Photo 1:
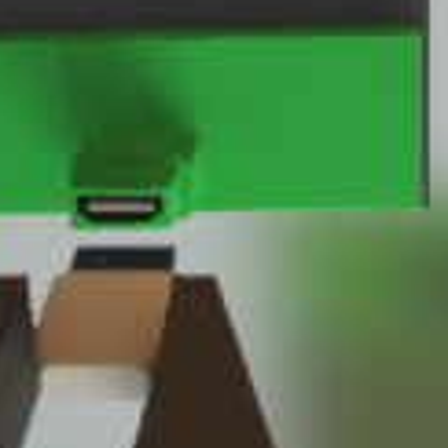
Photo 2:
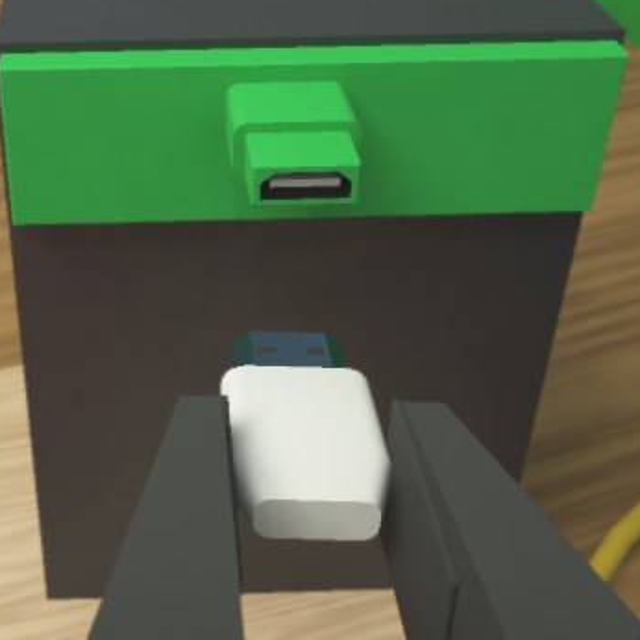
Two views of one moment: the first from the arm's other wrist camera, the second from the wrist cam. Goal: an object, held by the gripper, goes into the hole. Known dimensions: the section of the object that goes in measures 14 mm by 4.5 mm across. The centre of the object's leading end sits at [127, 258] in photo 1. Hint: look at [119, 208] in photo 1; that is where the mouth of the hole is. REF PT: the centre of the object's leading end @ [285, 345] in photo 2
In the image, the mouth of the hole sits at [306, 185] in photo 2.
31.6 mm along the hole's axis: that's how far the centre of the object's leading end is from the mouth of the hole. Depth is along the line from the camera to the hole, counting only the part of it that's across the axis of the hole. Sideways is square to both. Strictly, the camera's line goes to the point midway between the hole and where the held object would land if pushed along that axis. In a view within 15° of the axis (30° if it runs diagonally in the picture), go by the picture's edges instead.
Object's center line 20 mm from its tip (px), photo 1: [106, 336]
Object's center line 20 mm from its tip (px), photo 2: [304, 450]
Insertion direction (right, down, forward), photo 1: [0.05, -0.33, 0.94]
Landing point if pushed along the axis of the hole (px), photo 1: [162, 185]
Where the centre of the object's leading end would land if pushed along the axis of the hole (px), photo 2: [258, 207]
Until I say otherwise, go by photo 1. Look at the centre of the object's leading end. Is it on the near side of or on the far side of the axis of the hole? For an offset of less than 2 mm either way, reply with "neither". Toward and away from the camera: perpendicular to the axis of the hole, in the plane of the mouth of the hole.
Near side
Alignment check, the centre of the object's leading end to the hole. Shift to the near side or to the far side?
Far side
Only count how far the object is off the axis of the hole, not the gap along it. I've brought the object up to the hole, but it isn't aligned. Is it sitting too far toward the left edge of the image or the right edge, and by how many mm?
The right edge, 5 mm
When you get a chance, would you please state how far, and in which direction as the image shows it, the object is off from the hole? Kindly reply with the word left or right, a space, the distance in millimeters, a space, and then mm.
right 5 mm
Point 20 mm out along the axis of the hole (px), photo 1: [94, 254]
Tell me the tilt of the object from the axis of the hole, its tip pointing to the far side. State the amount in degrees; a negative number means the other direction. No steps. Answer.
-5
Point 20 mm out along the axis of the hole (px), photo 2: [328, 264]
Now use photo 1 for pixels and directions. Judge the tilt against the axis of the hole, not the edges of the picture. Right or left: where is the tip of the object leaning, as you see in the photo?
left
